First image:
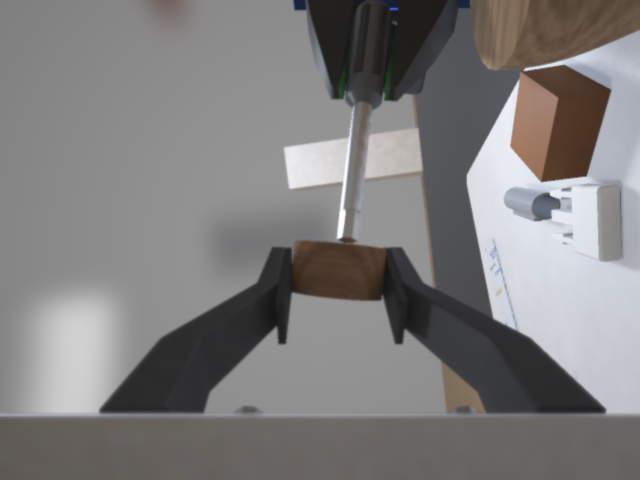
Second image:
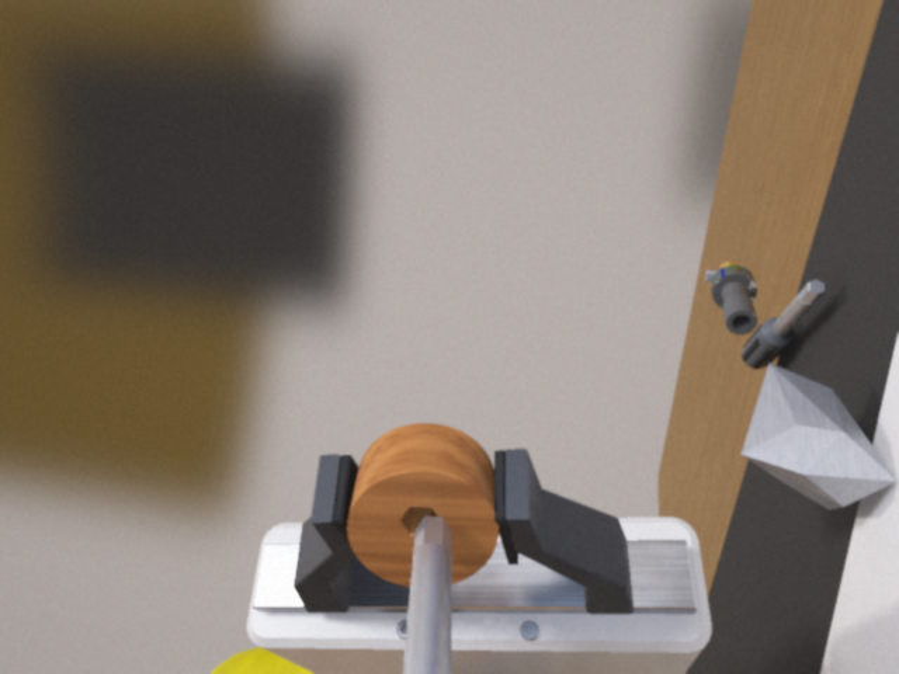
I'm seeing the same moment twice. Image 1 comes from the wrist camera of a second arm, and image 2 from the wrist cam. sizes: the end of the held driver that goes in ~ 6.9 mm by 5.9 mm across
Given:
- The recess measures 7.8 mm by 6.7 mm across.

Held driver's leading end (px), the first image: (347, 241)
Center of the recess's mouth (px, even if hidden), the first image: (339, 246)
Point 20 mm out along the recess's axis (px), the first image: (344, 186)
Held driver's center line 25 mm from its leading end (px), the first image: (355, 171)
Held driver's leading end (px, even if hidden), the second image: (433, 529)
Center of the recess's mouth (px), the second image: (420, 522)
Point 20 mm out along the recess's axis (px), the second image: (414, 604)
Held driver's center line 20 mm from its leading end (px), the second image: (430, 594)
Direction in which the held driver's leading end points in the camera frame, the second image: [0.00, -0.25, 0.97]
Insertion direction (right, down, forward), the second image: [0.02, -0.43, 0.90]
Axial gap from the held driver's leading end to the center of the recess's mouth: 1.9 mm
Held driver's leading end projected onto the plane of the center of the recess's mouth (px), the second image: (434, 522)
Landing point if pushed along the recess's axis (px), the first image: (347, 246)

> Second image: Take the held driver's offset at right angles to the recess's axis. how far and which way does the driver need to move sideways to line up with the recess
2.6 mm left

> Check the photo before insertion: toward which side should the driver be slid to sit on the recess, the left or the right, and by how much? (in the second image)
The left, 2.6 mm

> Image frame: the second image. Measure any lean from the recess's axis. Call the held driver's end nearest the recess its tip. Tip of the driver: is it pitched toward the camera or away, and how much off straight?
Away, 11°

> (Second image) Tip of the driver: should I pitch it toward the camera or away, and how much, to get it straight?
Toward, 11°

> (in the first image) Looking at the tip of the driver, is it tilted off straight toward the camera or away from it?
Toward
